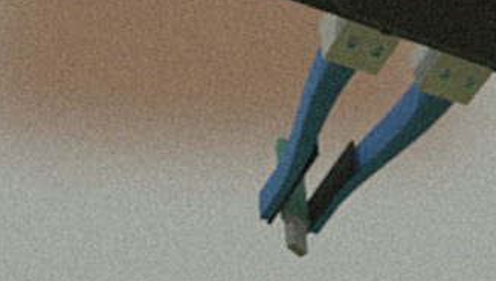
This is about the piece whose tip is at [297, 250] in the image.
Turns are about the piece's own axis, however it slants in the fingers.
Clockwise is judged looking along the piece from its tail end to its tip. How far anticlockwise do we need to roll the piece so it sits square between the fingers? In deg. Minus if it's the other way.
-25
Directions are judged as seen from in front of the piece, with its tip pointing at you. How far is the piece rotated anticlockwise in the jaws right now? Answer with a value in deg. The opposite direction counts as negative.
-25
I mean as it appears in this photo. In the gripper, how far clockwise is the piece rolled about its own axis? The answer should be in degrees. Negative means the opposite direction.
25
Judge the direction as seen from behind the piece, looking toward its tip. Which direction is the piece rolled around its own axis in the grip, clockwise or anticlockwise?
Anticlockwise
